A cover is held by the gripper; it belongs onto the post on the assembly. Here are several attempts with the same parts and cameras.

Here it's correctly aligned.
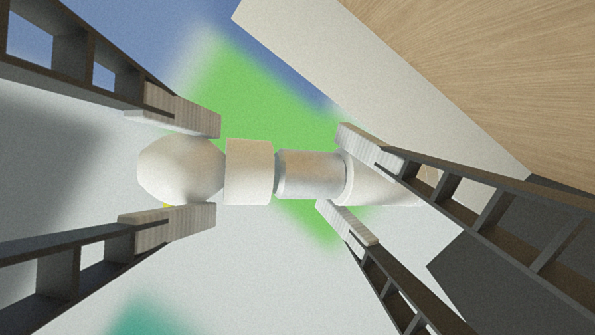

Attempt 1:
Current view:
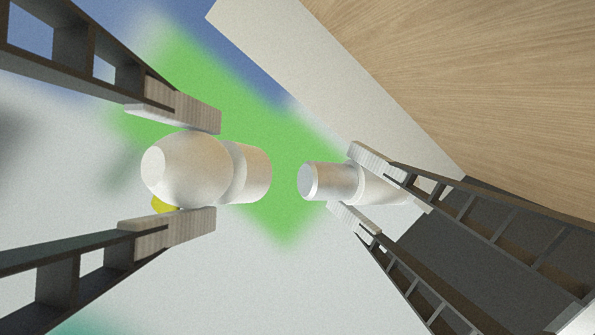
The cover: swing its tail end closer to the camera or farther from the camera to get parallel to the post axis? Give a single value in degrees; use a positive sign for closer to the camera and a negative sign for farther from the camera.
-34
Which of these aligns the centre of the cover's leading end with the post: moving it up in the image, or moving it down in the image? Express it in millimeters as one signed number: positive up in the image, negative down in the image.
-2
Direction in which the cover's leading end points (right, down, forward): [0.49, 0.07, 0.87]

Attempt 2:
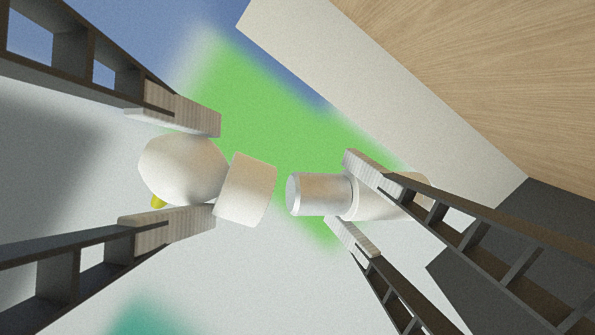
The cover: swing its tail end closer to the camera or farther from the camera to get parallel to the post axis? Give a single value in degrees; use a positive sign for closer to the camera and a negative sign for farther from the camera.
-2
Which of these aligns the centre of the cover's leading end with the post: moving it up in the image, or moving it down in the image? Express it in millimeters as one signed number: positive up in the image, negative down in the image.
2
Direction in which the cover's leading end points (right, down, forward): [0.89, 0.37, 0.28]

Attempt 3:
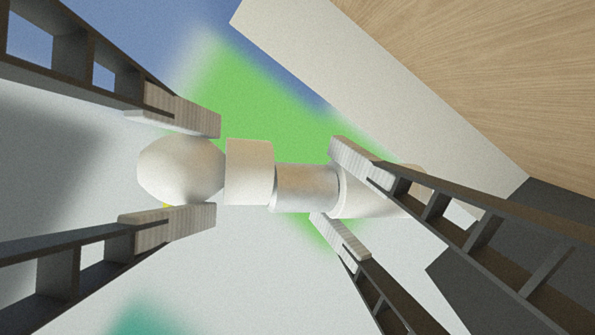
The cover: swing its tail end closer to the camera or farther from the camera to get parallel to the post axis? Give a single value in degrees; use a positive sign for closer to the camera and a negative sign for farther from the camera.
0
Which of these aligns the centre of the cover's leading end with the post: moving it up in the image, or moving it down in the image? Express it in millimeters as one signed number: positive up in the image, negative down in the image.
-6
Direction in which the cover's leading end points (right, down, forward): [0.95, 0.05, 0.30]

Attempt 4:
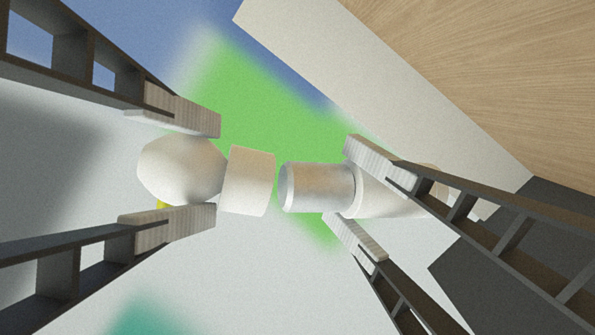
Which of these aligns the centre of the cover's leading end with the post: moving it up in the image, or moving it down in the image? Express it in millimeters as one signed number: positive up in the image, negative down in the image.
0
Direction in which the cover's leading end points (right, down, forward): [0.93, 0.21, 0.29]
